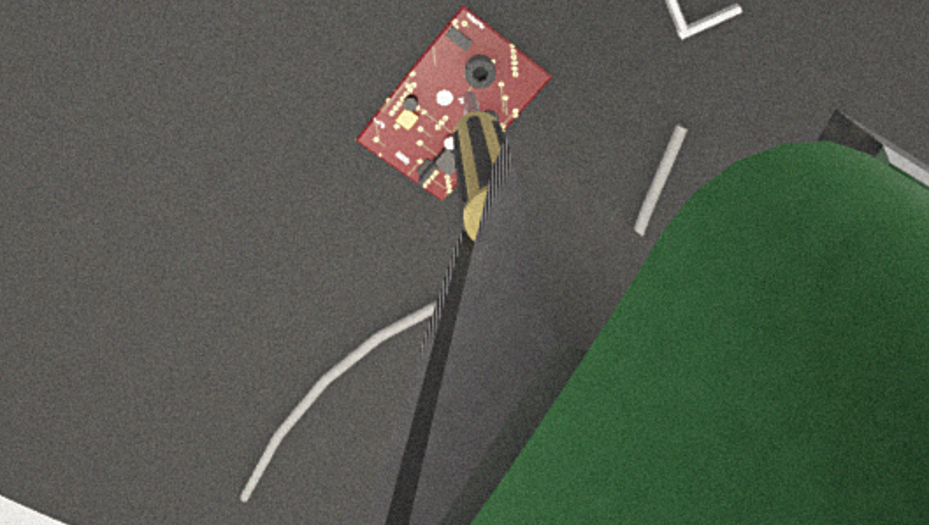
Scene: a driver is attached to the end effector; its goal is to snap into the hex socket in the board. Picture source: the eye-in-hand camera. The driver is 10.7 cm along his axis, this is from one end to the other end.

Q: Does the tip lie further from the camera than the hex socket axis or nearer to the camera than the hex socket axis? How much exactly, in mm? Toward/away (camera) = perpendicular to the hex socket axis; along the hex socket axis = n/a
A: 4.0 mm further
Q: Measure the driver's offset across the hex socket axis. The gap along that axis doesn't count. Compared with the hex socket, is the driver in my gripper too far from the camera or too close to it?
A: It's too far from the camera.
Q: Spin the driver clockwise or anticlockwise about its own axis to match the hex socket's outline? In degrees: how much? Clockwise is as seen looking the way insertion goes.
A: Unclear from this view: probably between 32 degrees clockwise and 2 degrees clockwise. I'd look again from closer, or from another side.
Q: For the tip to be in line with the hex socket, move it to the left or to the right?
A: Right
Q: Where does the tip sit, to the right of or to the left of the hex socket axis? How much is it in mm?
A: 4.3 mm left
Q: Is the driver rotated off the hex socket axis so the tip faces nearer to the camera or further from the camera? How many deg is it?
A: 5 degrees further
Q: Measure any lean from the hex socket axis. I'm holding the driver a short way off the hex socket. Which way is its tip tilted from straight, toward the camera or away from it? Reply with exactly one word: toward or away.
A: away
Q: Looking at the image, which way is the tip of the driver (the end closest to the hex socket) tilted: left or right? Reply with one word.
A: left
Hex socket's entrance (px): (480,74)
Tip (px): (468,97)
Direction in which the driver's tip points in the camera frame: [-0.11, -0.39, 0.92]
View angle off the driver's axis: 14 degrees
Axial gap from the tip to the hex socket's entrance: 15.2 mm
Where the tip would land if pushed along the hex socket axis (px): (468,84)
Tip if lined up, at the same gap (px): (480,86)
